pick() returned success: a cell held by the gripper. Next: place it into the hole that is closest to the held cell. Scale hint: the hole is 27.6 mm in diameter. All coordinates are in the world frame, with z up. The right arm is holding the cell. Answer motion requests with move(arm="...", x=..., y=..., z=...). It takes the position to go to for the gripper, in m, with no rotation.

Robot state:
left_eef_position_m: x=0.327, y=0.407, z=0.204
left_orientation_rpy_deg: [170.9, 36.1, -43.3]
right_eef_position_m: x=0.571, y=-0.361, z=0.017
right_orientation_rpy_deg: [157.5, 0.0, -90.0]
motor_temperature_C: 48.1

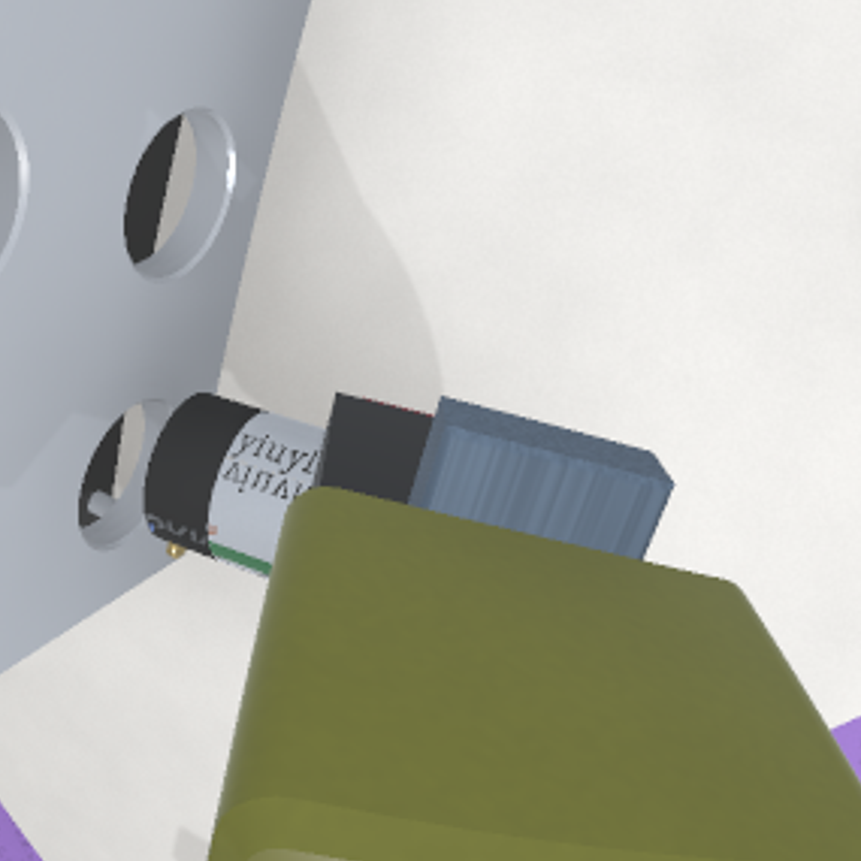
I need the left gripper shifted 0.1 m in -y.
move(arm="left", x=0.327, y=0.307, z=0.204)
